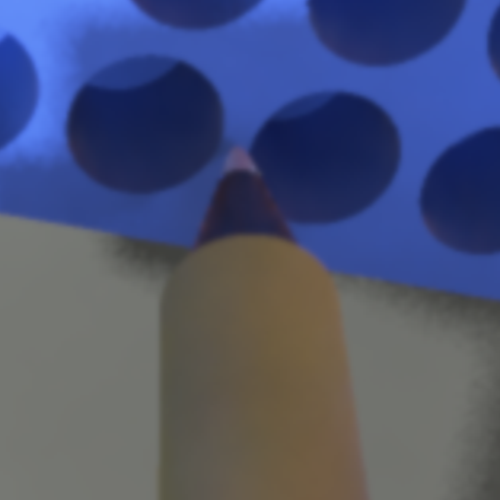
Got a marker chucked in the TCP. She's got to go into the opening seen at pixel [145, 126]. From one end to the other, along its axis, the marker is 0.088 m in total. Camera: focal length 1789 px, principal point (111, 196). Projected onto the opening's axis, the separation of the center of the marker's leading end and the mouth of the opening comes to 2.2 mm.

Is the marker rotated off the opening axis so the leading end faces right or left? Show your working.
Leading end at (237, 153)
50 mm back along its center line: (256, 406)
If it were straight, that would be at (322, 419)
The difference has a component of 60.3 px left
At about 10.38 px/mm, that's 60.3 / 10.38 = 5.8 mm
Its back end leans asin(5.8 / 50) = 7° that way, so its leading end points right
So: Right
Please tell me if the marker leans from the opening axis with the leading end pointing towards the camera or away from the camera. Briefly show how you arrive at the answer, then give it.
Leading end at (237, 153)
50 mm back along its center line: (256, 406)
If it were straight, that would be at (322, 419)
The difference has a component of 27.4 px towards the camera
At about 7.89 px/mm, that's 27.4 / 7.89 = 3.5 mm
Its back end leans asin(3.5 / 50) = 4° that way, so its leading end points away from the camera
So: Away
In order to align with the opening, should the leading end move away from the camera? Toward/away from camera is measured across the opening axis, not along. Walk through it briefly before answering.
Leading end at (237, 153), opening at (145, 126)
Gap along the axis ≈ 2.2 mm
Pushed straight in, it lands at (234, 144)
Its miss has a component of 42.2 px away from the camera
Scale that way ≈ 7.06 px/mm
Offset = 42.2 / 7.06 = 6.0 mm
So: No
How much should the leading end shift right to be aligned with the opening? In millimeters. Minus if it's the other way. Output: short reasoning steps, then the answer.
Leading end at (237, 153), opening at (145, 126)
Gap along the axis ≈ 2.2 mm
Pushed straight in, it lands at (234, 144)
Its miss has a component of 81.0 px right
Scale that way ≈ 8.31 px/mm
Offset = 81.0 / 8.31 = 9.7 mm
So: -9.7
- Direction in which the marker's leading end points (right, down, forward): [0.02, -0.51, 0.86]
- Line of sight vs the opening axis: 31°
